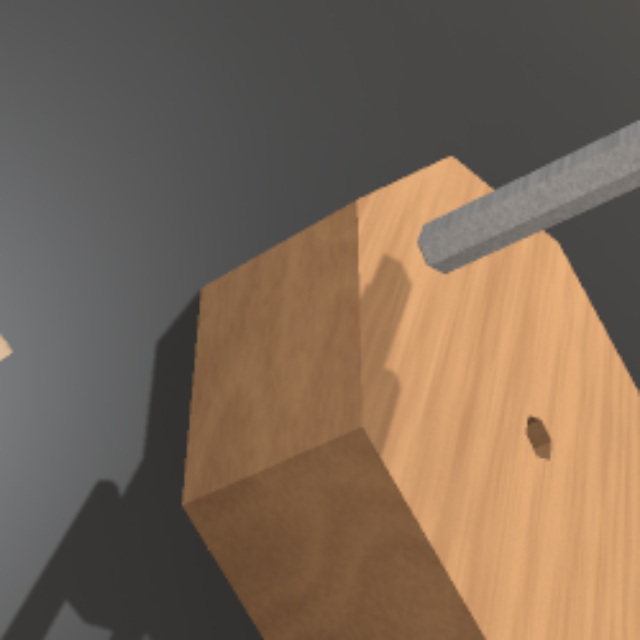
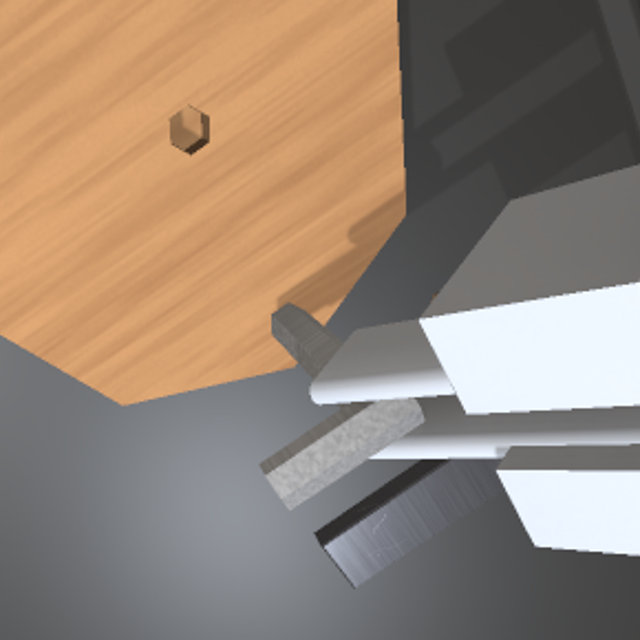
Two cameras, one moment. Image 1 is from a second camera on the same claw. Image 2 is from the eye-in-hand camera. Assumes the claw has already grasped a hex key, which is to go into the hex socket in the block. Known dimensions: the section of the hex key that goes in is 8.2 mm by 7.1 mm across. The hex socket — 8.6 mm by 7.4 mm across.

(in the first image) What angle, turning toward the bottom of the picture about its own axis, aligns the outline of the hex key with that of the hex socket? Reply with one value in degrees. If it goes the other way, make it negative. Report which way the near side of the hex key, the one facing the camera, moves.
0
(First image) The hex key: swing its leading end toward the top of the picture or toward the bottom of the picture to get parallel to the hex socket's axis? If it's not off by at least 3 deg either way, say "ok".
ok
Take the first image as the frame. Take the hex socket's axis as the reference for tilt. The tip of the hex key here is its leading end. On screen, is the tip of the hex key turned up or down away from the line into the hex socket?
up
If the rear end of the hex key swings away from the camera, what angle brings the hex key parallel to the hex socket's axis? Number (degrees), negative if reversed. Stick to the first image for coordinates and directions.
0
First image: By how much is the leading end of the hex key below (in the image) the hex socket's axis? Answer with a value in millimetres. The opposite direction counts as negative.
-34.6
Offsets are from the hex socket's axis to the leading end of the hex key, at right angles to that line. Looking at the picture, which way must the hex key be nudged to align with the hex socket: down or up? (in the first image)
Down
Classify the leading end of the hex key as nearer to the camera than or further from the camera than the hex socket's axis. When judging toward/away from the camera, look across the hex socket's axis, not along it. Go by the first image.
Nearer
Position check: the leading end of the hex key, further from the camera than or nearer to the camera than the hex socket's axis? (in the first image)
Nearer
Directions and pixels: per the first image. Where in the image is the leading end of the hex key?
[431, 250]
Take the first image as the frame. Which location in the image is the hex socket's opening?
[539, 437]
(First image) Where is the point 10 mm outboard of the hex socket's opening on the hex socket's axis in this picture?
[588, 418]
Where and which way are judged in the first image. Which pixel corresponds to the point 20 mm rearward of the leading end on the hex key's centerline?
[541, 199]
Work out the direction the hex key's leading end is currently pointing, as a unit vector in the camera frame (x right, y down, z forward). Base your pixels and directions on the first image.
[-0.83, 0.36, 0.41]
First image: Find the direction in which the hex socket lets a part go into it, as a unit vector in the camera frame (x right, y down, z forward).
[-0.82, 0.40, 0.40]
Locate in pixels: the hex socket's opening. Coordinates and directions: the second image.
[189, 130]
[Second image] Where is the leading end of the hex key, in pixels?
[288, 322]
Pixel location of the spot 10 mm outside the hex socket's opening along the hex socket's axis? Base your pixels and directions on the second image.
[198, 134]
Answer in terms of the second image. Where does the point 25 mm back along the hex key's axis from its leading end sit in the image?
[324, 356]
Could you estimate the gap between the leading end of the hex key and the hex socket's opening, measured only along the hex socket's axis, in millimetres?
6.2 mm
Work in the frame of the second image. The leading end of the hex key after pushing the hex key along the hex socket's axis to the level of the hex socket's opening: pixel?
[280, 313]
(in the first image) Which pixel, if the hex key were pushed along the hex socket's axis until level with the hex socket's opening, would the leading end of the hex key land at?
[400, 266]
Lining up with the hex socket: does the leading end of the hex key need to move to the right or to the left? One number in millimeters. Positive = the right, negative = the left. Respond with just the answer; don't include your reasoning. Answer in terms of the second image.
-18.7
